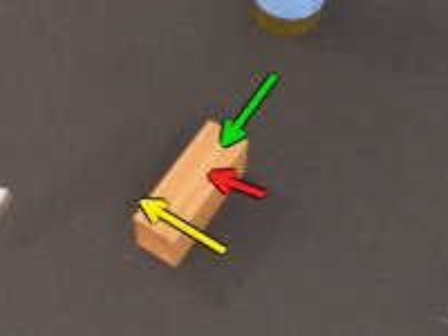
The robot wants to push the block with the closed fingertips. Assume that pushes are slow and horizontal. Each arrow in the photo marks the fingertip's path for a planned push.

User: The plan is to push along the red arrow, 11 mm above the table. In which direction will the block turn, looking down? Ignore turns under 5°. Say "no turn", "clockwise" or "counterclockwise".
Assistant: counterclockwise
